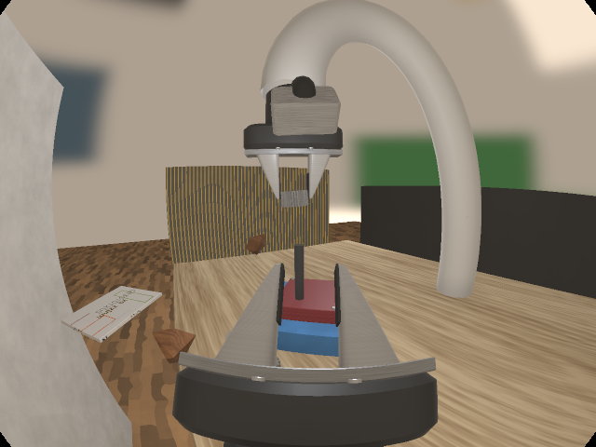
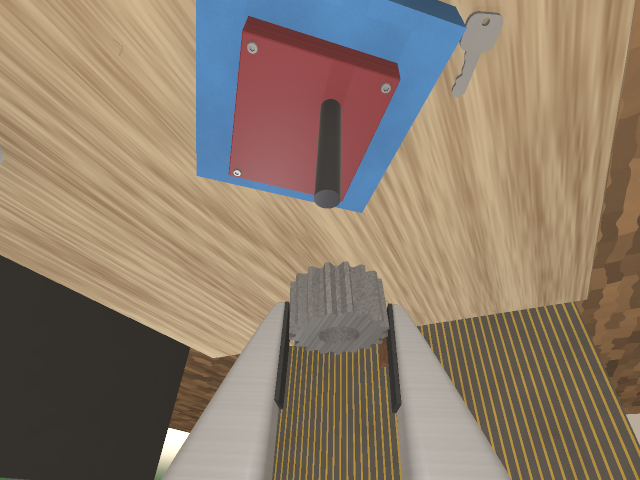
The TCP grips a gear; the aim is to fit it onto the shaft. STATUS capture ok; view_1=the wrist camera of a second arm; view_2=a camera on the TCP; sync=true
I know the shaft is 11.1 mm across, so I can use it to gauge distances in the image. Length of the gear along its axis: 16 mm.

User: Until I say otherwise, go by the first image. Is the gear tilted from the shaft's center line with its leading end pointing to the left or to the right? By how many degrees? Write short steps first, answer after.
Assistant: Leading end at (294, 205)
10 mm back along its center line: (294, 196)
If it were straight, that would be at (294, 196)
The difference has a component of 0.6 px to the left
At about 0.92 px/mm, that's 0.6 / 0.92 = 0.7 mm
Its rear end leans asin(0.7 / 10) = 4° that way, so its leading end points to the right
Final answer: right, 4°
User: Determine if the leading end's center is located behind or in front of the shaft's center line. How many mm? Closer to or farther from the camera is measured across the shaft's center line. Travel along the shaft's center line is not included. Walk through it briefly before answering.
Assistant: The first image: leading end at (294, 205), shaft at (298, 244)
The second image: leading end at (336, 287), shaft at (327, 199)
Let g be the gap along the axis, d the offset away from the first image's camera, and s the offset to the right in the first image
s ≈ -3.8 mm
In the first image it looks 42.3 mm out along the axis: 0.97 g + 0.23 d = 42.3
In the second image it looks 28.3 mm out along the axis: 0.71 g + 0.7 d - 0.02 s = 28.3
Solving: g = 44.8 mm, d = -5.1 mm
Final answer: in front, 5.1 mm
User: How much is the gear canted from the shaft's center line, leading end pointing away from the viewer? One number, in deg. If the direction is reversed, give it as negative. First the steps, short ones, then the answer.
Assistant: If it were straight, the gear would be seen about 87° from end-on
It's seen about 86° from end-on
Its rear end leans 87 - 86 = 1° toward the viewer, so its leading end points away from the viewer
Final answer: 1
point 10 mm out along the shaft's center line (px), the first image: (298, 236)
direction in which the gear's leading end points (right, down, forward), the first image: [0.08, 0.99, 0.15]
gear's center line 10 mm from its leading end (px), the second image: (337, 316)
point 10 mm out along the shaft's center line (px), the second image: (326, 217)
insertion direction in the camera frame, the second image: [0.04, -0.79, 0.61]
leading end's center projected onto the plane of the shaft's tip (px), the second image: (337, 190)
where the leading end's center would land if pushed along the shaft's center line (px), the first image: (295, 246)
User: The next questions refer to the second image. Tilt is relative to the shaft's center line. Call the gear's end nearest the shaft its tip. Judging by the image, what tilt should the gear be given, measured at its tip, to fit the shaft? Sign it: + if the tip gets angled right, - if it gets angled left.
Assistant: 4°
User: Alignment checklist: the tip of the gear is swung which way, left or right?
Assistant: left
